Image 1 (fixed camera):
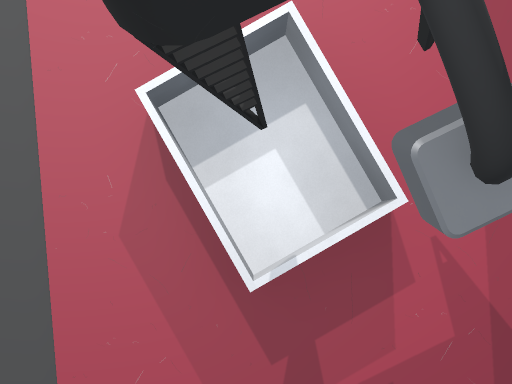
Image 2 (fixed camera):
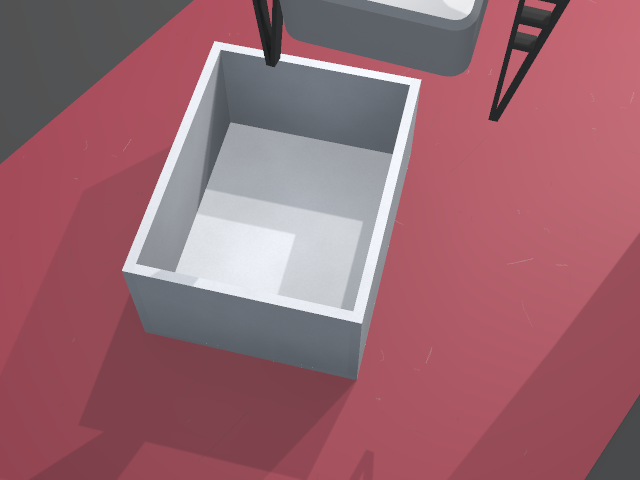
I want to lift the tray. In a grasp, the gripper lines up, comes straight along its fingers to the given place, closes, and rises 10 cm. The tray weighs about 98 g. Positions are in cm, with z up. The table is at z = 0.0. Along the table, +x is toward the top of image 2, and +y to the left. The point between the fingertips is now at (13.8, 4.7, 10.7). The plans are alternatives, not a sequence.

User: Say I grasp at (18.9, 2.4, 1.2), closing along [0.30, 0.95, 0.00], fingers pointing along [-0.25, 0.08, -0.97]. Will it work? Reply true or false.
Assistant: false

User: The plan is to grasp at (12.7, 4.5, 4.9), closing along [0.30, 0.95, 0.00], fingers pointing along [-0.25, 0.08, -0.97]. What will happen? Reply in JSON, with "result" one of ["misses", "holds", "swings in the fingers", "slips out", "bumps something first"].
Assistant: {"result": "holds"}

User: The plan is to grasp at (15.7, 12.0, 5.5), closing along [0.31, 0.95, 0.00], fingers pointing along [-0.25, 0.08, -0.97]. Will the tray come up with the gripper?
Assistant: No.
